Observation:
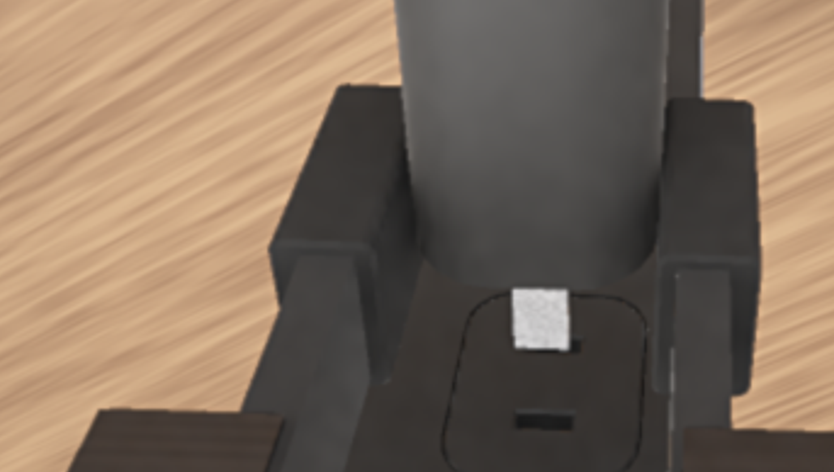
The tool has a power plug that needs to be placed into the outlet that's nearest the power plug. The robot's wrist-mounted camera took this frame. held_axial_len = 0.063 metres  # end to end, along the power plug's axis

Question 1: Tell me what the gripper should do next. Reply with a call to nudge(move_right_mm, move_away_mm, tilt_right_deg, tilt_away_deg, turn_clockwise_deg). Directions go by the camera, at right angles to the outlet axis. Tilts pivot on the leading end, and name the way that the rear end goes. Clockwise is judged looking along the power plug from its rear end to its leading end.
nudge(-0.1, 0.3, 0, 0, 0)
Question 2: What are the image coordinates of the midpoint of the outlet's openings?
[549, 380]
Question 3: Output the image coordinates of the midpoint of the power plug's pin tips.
[547, 306]
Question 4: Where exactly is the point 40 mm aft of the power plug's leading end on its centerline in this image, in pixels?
[542, 46]
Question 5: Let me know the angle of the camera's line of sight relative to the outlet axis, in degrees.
40°
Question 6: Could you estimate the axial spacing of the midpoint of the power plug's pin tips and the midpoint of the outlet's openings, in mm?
14.4 mm
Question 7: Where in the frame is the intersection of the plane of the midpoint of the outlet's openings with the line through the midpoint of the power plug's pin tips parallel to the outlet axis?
[550, 382]
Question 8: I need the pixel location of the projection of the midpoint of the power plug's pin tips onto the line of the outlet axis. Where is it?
[547, 304]
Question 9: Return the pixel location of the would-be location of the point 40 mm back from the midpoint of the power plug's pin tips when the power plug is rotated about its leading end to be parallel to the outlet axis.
[540, 46]
